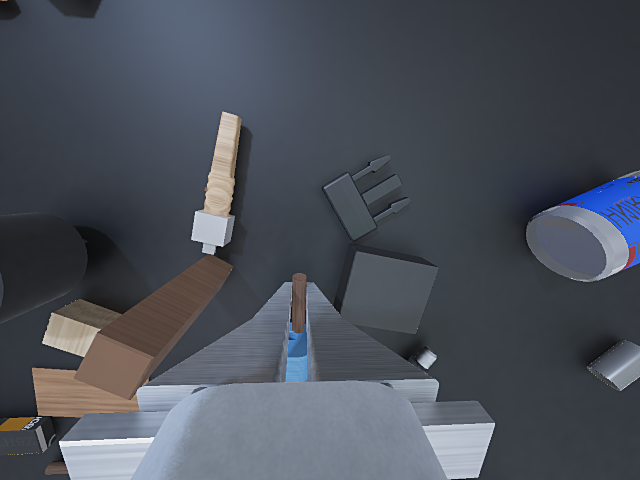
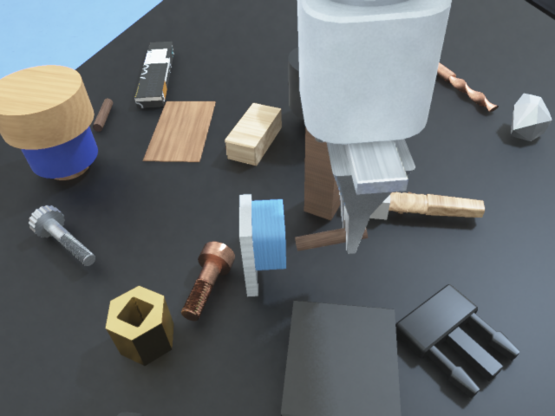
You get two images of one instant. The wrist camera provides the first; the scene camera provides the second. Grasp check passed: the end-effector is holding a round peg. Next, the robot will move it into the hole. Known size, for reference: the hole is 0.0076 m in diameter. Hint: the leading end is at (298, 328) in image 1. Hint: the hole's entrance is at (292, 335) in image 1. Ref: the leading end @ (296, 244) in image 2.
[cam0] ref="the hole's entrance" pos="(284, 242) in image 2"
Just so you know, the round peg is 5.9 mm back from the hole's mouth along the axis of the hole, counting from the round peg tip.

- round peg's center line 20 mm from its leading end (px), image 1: (298, 300)
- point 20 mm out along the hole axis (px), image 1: (292, 304)
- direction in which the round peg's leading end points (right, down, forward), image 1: [-0.06, 0.91, 0.41]
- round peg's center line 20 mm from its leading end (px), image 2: (335, 236)
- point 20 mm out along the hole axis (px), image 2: (323, 239)
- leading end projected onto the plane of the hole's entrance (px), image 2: (285, 244)
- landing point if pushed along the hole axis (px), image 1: (297, 337)

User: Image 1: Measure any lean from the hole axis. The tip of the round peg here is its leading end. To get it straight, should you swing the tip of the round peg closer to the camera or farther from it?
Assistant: closer

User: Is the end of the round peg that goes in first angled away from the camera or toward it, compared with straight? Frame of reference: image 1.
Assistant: away

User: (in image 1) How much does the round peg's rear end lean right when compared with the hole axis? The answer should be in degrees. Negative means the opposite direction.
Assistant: 0

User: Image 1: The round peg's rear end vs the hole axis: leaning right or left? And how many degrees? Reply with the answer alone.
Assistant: 0°

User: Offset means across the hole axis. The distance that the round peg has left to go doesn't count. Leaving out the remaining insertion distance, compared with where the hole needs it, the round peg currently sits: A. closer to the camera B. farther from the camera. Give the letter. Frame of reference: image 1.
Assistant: A

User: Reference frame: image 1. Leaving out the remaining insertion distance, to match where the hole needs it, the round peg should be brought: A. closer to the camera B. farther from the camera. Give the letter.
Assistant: B
